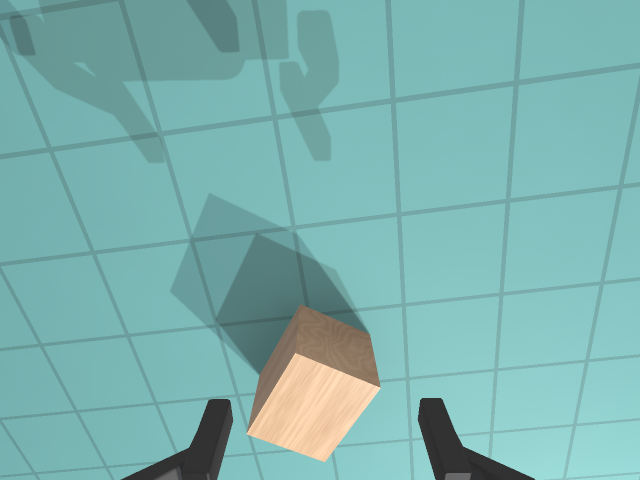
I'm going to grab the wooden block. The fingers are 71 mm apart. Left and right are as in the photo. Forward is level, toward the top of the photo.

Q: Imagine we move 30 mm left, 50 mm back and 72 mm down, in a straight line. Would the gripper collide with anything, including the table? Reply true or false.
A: true
